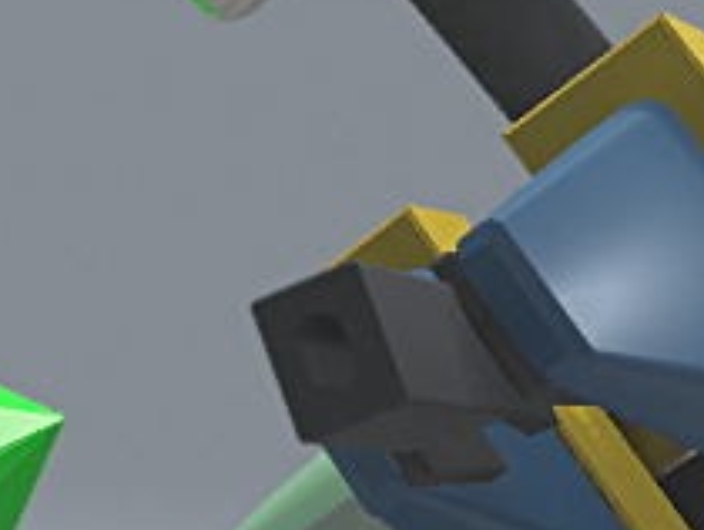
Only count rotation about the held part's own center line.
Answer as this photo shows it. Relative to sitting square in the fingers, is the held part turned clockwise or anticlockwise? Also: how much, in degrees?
13.7° clockwise
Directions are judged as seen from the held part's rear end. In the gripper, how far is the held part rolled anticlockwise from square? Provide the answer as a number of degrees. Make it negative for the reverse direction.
+13.7
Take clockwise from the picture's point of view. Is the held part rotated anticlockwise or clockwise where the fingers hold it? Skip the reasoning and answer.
clockwise
